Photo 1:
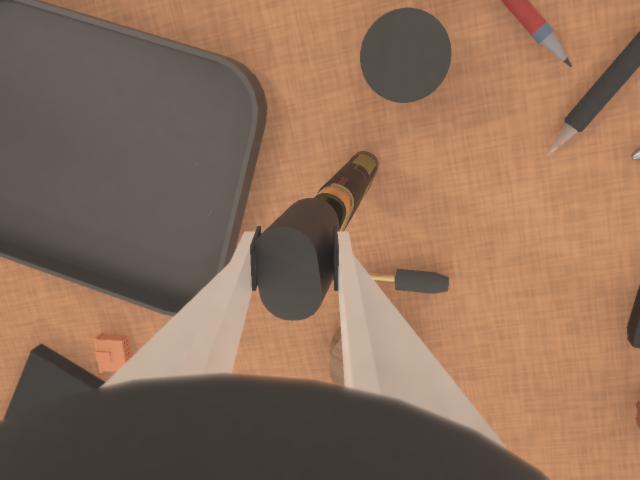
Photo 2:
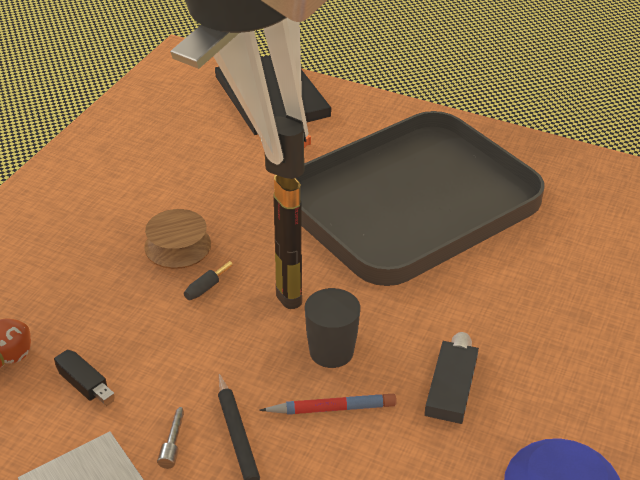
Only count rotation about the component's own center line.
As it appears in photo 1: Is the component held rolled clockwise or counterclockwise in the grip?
Counterclockwise

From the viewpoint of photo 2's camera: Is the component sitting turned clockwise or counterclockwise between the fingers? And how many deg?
Counterclockwise, 8°

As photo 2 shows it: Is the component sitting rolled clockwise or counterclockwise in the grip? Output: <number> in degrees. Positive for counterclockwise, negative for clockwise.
8

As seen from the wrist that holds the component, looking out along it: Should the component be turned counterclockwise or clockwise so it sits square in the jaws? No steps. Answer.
Clockwise
